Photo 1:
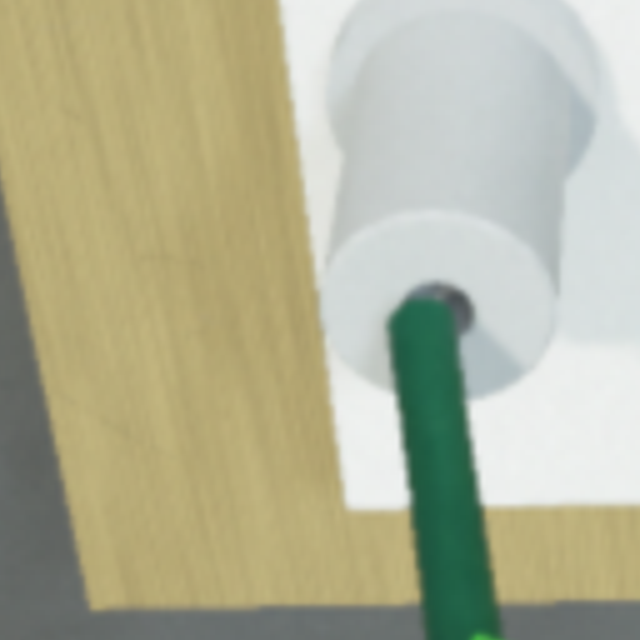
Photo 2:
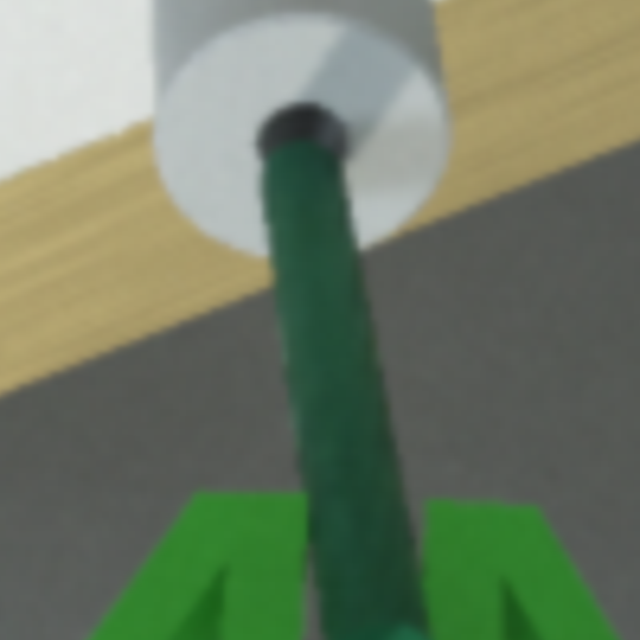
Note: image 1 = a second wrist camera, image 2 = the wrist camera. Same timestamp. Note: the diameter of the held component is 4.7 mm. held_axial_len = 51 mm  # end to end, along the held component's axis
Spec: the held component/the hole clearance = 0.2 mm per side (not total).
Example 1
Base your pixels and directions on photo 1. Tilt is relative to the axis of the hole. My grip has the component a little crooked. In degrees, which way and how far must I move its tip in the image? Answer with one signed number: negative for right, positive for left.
-10°

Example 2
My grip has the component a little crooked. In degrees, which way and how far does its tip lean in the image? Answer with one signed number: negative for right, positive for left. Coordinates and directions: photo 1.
10°

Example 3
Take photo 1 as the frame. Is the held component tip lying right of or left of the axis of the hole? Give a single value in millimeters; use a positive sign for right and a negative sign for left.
-1.0

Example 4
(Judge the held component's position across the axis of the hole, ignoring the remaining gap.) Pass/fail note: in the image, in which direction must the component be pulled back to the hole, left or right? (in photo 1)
Right

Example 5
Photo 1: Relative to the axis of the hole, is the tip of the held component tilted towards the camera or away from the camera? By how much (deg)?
towards, 4°
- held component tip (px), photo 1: (420, 324)
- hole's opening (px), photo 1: (437, 313)
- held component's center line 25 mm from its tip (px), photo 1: (457, 590)
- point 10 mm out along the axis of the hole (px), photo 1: (427, 404)
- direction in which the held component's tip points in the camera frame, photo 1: [-0.09, -0.72, 0.69]
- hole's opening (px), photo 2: (303, 142)
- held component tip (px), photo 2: (302, 180)
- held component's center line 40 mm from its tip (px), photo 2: (362, 544)
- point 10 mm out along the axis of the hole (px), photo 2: (313, 249)
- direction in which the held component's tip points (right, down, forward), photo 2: [-0.06, -0.46, 0.89]
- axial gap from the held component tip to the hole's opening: 2.0 mm
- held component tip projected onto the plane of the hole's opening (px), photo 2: (300, 159)
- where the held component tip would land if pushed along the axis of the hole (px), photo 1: (423, 306)

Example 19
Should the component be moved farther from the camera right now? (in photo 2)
No

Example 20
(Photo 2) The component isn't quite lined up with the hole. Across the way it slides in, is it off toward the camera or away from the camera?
away
